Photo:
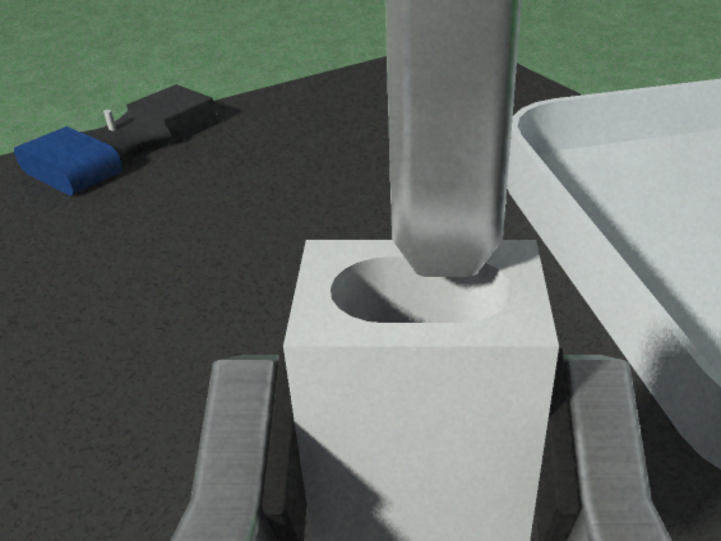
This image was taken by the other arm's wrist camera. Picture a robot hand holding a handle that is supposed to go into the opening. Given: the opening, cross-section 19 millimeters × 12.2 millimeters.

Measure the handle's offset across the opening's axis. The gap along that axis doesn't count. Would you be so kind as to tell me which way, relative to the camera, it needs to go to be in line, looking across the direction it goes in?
Toward the camera
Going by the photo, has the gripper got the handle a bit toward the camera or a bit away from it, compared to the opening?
A bit away from the camera, 3 mm.
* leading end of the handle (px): x=446, y=269
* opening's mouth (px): x=421, y=288
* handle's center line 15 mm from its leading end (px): x=449, y=134
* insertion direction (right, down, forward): [0.00, 0.75, 0.66]
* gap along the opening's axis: 1 mm
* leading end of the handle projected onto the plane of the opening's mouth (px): x=446, y=274
